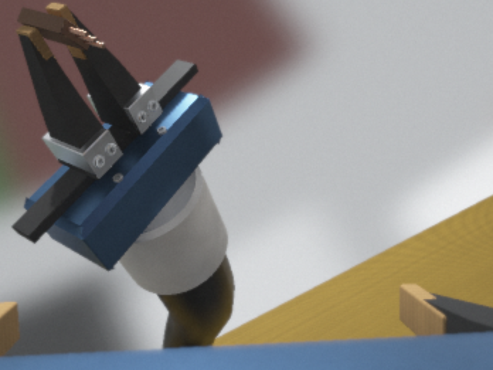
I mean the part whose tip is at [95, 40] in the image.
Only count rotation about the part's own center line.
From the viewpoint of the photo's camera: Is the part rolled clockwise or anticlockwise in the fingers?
Anticlockwise

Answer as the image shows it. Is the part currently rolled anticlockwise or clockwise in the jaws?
Anticlockwise

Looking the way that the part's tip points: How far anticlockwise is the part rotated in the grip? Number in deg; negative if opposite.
-29
